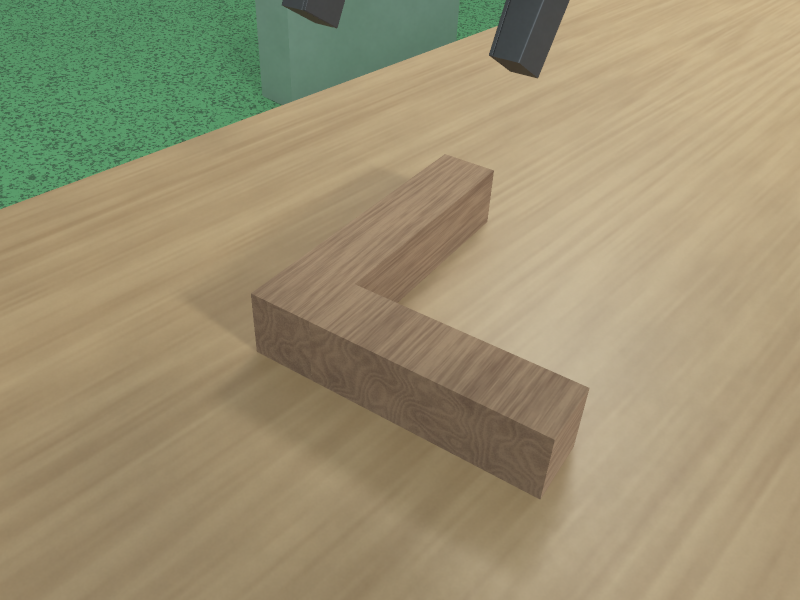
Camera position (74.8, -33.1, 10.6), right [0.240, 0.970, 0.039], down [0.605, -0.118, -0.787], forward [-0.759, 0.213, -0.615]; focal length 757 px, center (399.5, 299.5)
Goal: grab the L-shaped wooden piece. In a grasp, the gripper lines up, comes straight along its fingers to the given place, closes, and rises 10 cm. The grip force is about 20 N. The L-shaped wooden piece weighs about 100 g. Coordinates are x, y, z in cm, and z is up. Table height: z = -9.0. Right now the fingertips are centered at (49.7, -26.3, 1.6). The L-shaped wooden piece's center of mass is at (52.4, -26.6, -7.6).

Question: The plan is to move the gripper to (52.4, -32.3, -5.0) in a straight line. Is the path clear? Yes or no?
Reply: Yes
